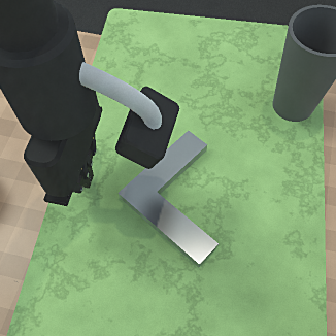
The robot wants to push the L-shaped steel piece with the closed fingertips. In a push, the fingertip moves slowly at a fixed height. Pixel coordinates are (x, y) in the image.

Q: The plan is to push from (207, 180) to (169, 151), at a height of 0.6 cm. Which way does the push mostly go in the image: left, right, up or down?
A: left

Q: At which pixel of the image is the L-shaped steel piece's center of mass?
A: (169, 195)

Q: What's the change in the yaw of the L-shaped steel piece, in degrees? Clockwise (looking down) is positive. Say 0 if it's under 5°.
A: -25
